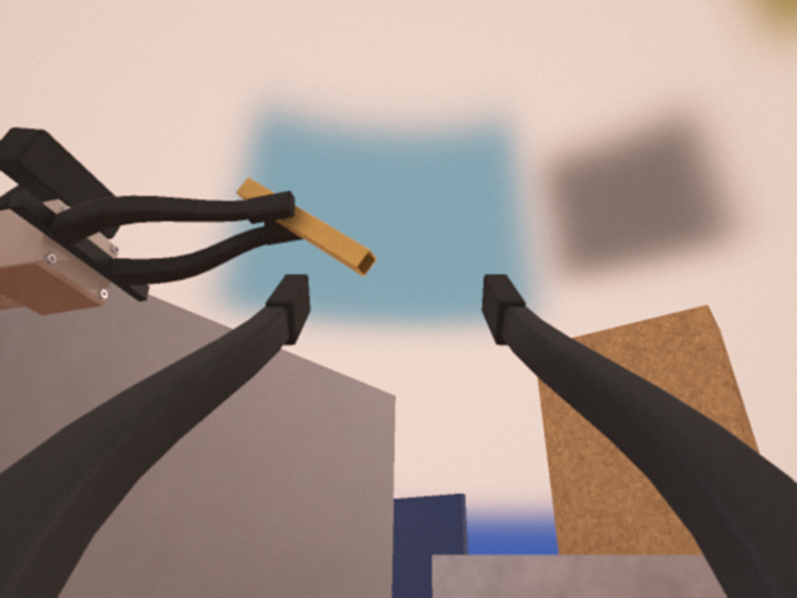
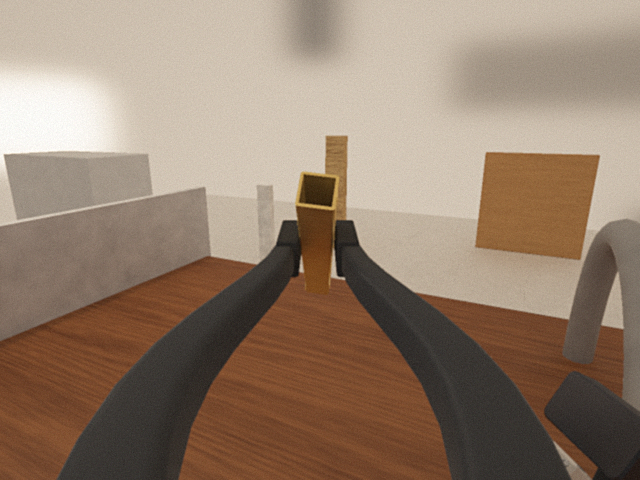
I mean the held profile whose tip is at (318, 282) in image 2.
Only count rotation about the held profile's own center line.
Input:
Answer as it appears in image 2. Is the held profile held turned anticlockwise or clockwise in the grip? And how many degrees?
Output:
8° clockwise
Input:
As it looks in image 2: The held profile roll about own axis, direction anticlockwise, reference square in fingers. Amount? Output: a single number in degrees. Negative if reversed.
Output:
-8
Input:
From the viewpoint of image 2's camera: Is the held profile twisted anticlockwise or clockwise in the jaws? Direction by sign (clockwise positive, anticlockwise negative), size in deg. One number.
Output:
8
